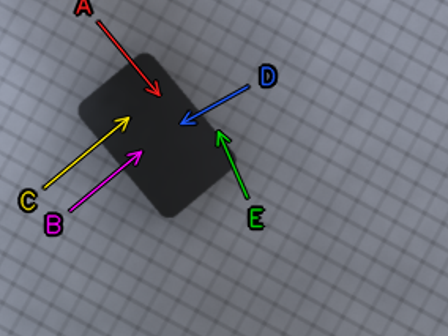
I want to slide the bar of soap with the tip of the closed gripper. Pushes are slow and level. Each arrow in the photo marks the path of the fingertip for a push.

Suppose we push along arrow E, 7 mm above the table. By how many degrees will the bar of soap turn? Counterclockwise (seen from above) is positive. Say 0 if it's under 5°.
25
